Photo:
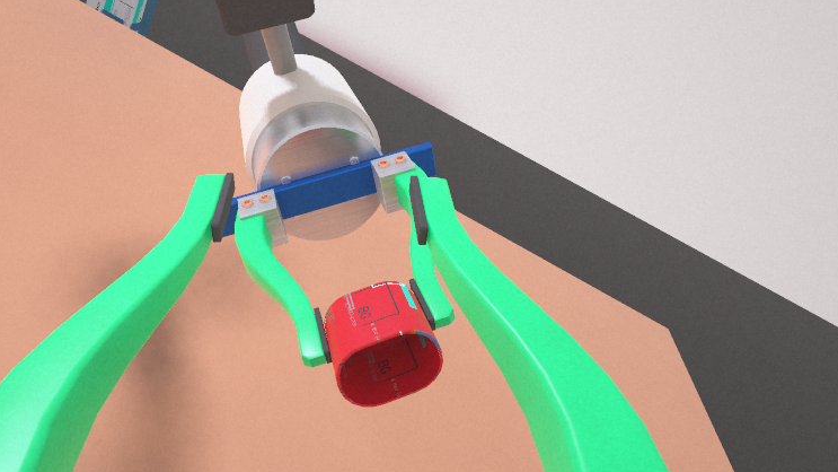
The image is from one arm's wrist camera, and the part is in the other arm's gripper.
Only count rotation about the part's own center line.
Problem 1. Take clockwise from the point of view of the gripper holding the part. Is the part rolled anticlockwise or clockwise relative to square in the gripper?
Clockwise
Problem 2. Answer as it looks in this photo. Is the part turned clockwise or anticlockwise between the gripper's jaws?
Anticlockwise
